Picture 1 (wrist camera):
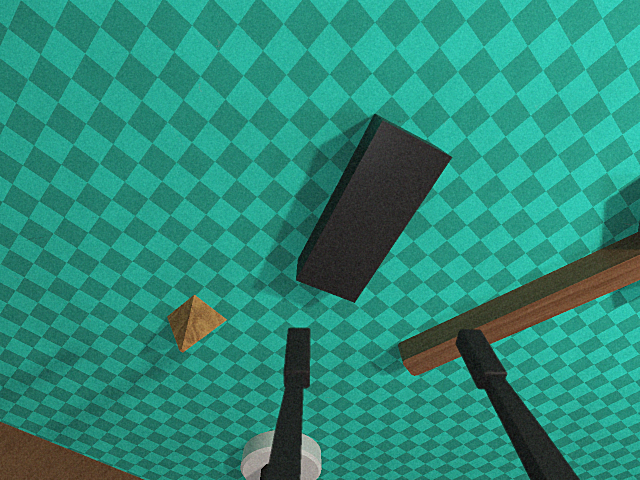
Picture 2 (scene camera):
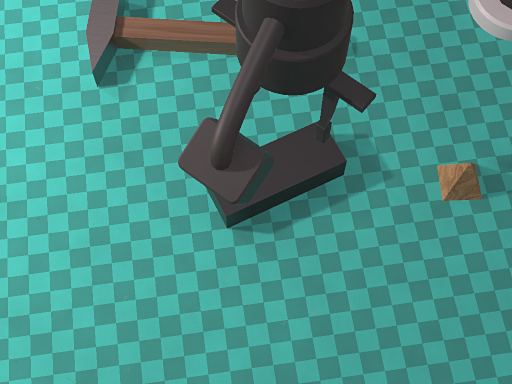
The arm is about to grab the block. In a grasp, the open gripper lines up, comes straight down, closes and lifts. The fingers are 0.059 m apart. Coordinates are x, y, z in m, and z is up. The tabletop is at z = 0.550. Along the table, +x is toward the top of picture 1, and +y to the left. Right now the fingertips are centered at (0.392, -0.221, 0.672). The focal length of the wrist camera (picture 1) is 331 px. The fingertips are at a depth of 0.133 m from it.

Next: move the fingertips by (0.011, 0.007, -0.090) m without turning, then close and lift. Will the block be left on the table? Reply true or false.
true

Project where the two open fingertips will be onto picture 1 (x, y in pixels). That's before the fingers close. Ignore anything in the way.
(301, 217) and (395, 219)
